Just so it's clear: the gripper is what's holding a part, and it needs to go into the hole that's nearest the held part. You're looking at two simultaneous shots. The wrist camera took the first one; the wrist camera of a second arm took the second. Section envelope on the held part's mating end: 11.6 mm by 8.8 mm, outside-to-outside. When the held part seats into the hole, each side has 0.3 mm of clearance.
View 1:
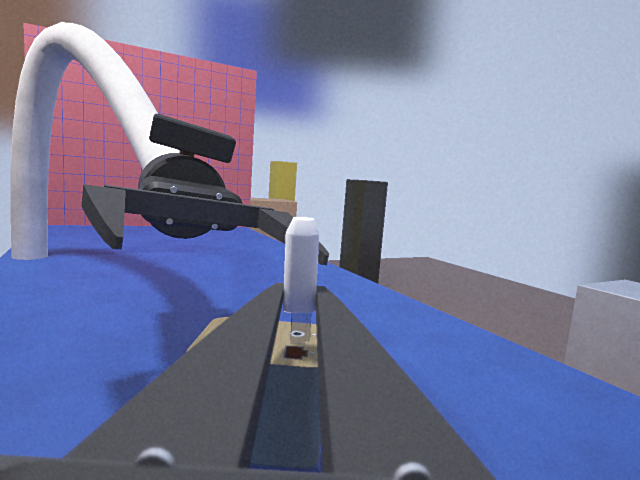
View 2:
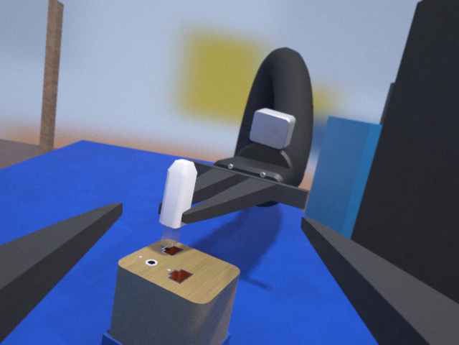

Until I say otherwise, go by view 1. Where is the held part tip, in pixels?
(298, 339)
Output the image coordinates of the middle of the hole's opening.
(293, 352)
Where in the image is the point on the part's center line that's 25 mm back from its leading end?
(300, 286)
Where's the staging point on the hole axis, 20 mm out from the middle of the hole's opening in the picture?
(296, 310)
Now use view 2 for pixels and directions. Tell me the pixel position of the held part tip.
(169, 243)
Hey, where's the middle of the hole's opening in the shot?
(173, 250)
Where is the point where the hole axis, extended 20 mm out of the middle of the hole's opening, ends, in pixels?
(177, 222)
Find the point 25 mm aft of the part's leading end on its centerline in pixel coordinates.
(176, 208)
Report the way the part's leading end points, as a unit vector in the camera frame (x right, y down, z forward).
[-0.20, 0.95, 0.22]
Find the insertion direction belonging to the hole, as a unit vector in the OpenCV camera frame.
[-0.18, 0.96, 0.21]
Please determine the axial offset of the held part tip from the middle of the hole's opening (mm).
5.3
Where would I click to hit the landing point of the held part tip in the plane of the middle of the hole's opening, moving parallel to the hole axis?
(168, 251)
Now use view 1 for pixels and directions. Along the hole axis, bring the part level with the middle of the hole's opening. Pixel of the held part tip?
(297, 350)
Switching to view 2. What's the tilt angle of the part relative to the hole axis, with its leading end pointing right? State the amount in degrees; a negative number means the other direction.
-1
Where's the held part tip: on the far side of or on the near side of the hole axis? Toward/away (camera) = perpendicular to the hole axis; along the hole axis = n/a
near side
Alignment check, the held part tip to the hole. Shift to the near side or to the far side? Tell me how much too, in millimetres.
1.5 mm to the far side
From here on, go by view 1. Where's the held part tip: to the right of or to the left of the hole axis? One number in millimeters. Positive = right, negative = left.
+1.7
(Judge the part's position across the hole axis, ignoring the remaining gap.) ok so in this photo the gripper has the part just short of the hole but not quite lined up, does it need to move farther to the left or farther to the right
farther to the left
